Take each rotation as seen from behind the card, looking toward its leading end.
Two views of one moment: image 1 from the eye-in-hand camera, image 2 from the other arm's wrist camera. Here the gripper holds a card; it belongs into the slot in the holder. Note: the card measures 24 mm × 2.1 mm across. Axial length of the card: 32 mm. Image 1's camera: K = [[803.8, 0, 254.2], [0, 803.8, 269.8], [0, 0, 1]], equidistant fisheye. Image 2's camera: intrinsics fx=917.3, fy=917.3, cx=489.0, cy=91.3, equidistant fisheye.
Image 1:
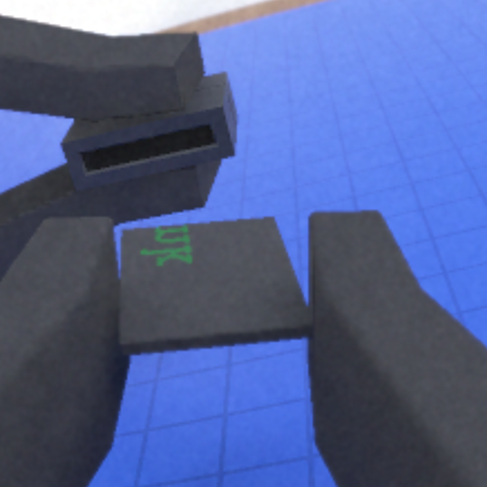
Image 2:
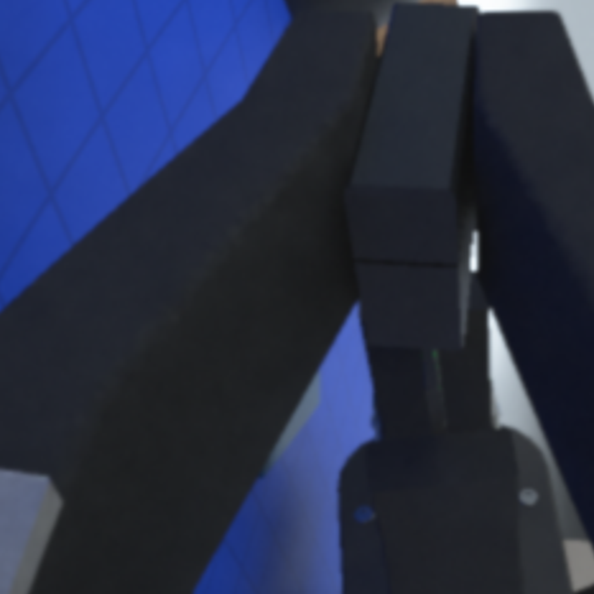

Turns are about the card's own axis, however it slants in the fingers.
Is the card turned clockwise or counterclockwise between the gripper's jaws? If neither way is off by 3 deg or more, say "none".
none
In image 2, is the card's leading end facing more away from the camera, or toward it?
toward
